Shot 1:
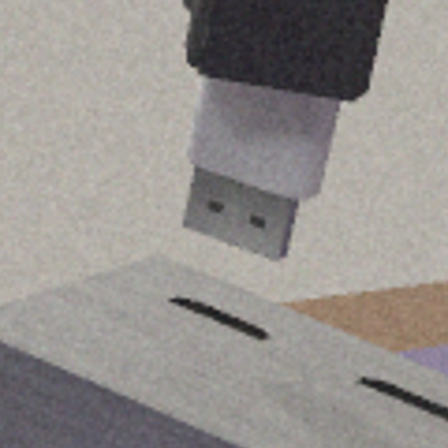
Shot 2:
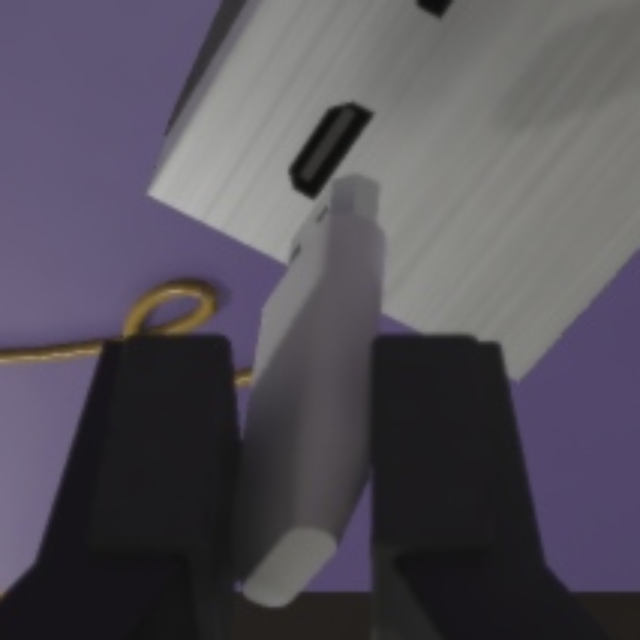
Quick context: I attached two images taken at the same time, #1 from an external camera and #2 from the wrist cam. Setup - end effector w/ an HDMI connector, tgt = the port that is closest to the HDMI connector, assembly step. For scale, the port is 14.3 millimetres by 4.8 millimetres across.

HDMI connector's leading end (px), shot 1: [237, 241]
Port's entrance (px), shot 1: [221, 317]
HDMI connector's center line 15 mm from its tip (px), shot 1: [261, 133]
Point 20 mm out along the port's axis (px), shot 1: [263, 177]
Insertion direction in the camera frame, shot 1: [-0.31, 0.92, 0.25]
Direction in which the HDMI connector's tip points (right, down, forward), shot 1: [-0.25, 0.92, 0.30]
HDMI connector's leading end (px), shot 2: [330, 216]
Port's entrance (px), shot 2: [326, 148]
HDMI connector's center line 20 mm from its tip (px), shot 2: [314, 350]
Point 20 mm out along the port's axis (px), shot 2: [303, 256]
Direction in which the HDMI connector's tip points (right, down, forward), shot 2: [0.05, -0.64, 0.76]
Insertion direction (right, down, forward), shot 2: [0.09, -0.58, 0.81]
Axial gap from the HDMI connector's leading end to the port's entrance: 11 mm
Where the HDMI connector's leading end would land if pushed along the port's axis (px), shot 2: [341, 158]
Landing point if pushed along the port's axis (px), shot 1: [213, 320]
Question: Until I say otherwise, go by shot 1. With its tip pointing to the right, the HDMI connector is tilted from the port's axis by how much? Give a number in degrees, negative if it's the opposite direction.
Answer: +4
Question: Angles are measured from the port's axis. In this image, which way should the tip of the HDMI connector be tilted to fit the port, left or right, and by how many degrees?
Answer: Left, 4 degrees
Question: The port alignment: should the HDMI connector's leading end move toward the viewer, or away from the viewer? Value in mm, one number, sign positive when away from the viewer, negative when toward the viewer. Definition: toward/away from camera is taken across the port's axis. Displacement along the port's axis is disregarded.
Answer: +2
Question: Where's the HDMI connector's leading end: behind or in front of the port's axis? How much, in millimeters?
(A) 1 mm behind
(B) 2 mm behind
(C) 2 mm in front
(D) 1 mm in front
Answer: C
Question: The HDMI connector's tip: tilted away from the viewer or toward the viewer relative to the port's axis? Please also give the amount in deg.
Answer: 3° away
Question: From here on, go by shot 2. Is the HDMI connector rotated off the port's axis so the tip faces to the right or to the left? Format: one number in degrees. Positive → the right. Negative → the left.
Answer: -3
